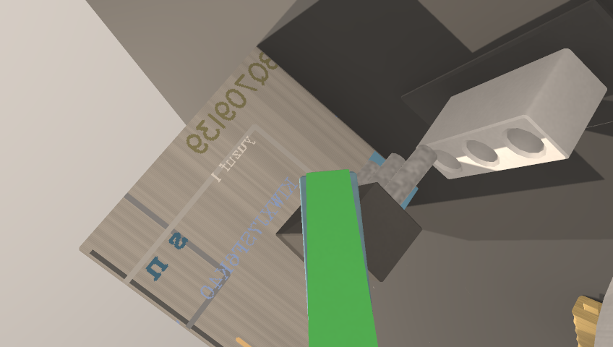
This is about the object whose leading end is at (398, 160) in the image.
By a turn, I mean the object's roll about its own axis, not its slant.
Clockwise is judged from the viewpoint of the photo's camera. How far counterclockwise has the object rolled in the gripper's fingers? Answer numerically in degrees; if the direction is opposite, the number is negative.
-29.6
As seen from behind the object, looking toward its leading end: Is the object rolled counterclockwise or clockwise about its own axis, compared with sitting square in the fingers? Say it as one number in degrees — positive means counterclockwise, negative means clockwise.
-29.6
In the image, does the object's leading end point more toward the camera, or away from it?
Away
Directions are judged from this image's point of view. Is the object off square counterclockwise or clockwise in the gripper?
Clockwise
